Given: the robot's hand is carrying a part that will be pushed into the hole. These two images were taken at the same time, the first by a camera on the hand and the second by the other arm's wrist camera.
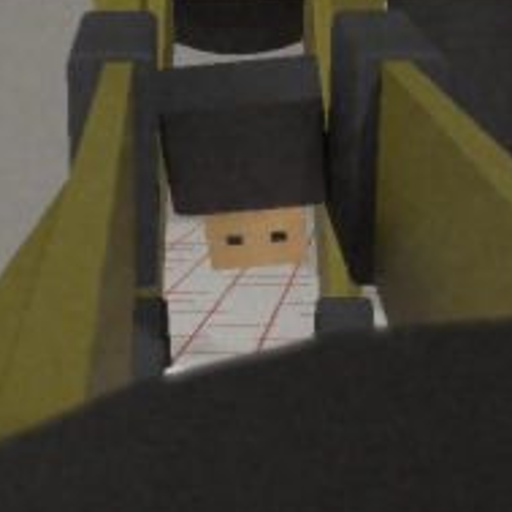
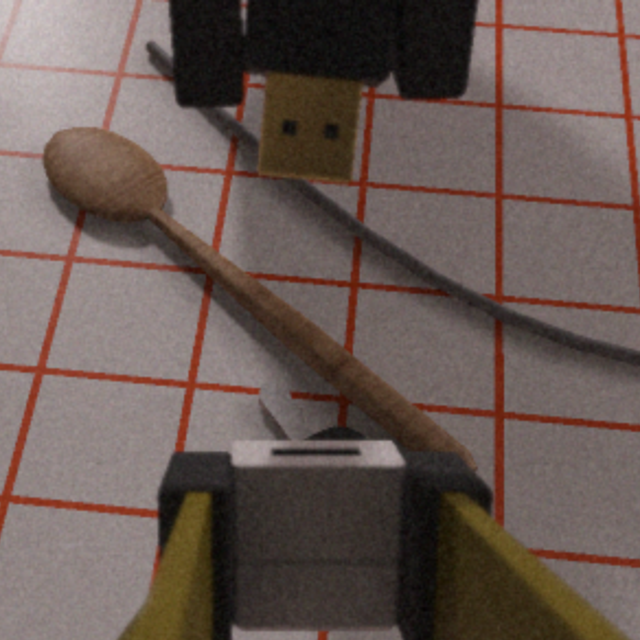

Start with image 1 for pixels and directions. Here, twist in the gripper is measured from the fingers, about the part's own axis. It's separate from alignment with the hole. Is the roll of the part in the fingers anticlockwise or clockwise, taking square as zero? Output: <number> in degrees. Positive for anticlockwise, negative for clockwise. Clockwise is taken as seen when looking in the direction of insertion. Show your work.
Across its tip, its midline runs from (211, 257) to (307, 249)
Square in the fingers, that would run from (211, 257) to (307, 249)
So it's rolled about 0°
Answer: 0

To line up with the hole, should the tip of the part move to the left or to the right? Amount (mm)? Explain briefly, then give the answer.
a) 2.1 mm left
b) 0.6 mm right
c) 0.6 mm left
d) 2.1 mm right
Tip at (259, 253), hole at (242, 412)
Gap along the axis ≈ 35.9 mm
Pushed straight in, it lands at (257, 416)
Its miss has a component of 14.7 px to the right
Scale that way ≈ 6.96 px/mm
Offset = 14.7 / 6.96 = 2.1 mm
Answer: a

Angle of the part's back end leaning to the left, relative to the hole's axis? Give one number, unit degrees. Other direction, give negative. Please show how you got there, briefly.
Tip at (259, 253)
20 mm back along its center line: (245, 142)
If it were straight, that would be at (260, 138)
The difference has a component of 15.6 px to the left
At about 8.83 px/mm, that's 15.6 / 8.83 = 1.8 mm
Its back end leans asin(1.8 / 20) = 5° that way, so its tip points to the right
Answer: +5

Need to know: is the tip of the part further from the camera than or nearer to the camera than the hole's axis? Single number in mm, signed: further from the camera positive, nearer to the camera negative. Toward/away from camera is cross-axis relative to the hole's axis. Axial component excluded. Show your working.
Image 1: tip at (259, 253), hole at (242, 412)
Image 2: tip at (304, 178), hole at (315, 452)
Let g be the gap along the axis, d the offset away from image 1's camera, and s the offset to the right in image 1
s ≈ 2.1 mm
In image 1 it looks 19.2 mm out along the axis: 0.55 g + 0.83 d - 0.01 s = 19.2
In image 2 it looks 35.1 mm out along the axis: 0.97 g - 0.22 d - 0.01 s = 35.1
Solving: g = 36.0 mm, d = -0.7 mm
Answer: -0.7

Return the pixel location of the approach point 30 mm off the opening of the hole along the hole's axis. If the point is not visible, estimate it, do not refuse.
(242, 279)

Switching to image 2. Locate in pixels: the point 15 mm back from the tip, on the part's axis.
(316, 51)

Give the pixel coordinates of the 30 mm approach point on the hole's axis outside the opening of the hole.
(319, 226)

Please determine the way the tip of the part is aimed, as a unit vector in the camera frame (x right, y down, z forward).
[-0.09, 0.95, 0.29]

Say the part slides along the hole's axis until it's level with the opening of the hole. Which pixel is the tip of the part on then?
(300, 451)

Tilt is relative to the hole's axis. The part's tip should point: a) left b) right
b
